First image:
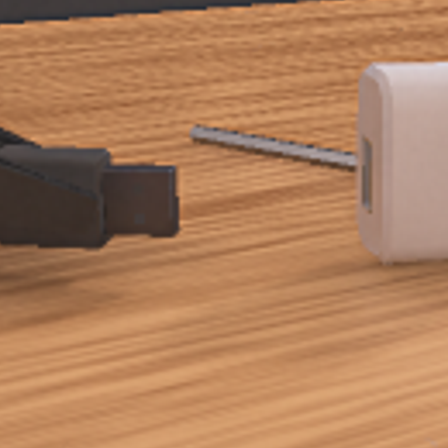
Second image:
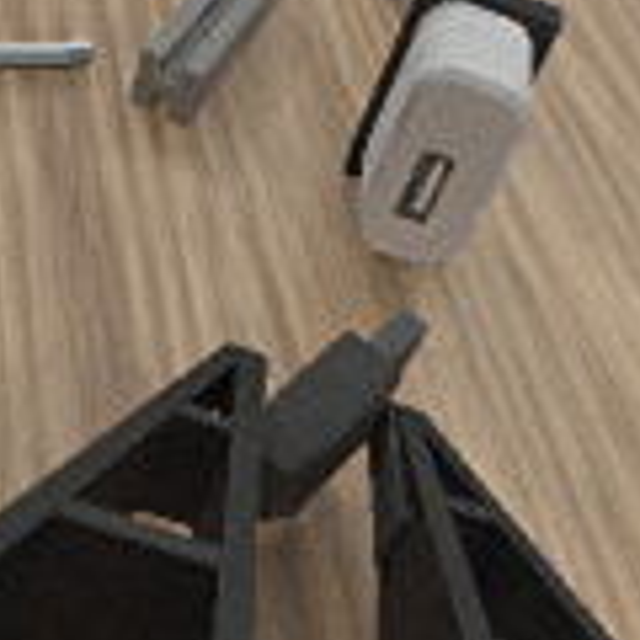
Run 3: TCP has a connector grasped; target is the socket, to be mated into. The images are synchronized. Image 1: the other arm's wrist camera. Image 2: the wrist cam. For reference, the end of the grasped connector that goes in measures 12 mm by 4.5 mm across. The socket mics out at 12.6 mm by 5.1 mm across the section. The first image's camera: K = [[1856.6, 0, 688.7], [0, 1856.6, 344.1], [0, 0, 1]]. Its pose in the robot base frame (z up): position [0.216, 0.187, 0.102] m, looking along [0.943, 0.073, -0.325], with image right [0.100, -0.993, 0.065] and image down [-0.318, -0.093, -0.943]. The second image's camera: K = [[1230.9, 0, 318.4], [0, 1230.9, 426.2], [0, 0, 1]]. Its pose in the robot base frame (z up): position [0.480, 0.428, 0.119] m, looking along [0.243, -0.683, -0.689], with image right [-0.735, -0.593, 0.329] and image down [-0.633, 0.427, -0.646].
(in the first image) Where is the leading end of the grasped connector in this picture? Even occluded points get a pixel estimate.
[175, 201]
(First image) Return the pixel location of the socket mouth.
[367, 175]
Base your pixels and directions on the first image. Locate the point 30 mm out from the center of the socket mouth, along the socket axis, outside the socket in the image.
[200, 183]
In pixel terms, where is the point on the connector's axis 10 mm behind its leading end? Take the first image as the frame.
[117, 199]
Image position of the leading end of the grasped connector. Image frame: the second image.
[400, 345]
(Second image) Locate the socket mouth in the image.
[424, 187]
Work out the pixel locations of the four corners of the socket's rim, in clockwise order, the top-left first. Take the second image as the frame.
[424, 149], [456, 161], [423, 224], [393, 213]
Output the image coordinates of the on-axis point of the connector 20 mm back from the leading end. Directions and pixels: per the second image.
[324, 419]
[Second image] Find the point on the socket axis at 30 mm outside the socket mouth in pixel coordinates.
[409, 309]
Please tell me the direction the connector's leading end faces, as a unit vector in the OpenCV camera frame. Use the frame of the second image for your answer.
[0.52, -0.50, 0.69]
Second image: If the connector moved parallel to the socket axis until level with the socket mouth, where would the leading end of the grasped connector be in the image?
[417, 203]
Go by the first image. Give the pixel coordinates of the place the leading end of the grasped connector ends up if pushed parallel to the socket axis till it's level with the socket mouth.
[367, 191]
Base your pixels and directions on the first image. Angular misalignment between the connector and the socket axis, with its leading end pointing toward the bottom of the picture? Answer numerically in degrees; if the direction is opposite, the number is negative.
5.0
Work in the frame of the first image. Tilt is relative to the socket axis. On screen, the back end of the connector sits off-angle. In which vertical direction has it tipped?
Up
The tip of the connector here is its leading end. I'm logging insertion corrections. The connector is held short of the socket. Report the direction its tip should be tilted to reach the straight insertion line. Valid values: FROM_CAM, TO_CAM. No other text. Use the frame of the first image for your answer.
FROM_CAM
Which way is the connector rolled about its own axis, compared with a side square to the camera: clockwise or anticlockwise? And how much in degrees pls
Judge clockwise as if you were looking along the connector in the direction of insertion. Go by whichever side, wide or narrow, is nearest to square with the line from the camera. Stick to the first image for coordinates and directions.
16.4 degrees clockwise
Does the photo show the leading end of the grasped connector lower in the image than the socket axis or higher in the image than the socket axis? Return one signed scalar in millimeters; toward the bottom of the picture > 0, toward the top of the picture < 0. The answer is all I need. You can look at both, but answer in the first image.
3.0
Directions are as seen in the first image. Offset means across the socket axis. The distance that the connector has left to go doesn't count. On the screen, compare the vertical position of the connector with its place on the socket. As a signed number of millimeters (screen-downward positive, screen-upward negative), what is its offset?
+3.0 mm
